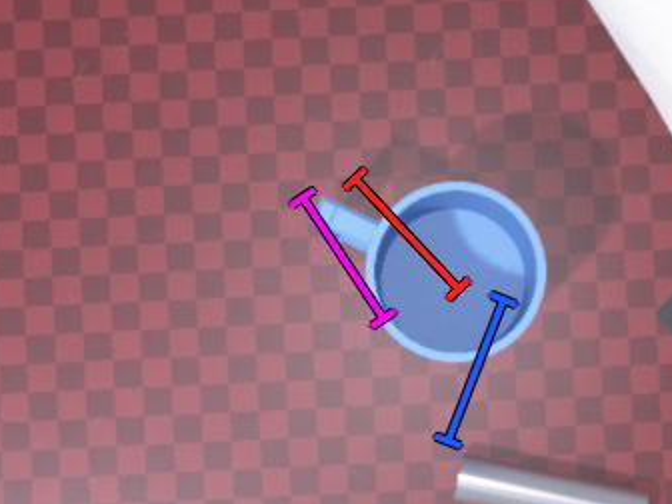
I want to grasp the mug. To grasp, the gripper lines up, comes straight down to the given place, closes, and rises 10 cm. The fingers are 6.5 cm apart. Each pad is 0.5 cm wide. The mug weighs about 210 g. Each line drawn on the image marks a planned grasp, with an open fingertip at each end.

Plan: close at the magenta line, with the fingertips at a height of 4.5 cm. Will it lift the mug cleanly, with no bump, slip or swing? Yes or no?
No
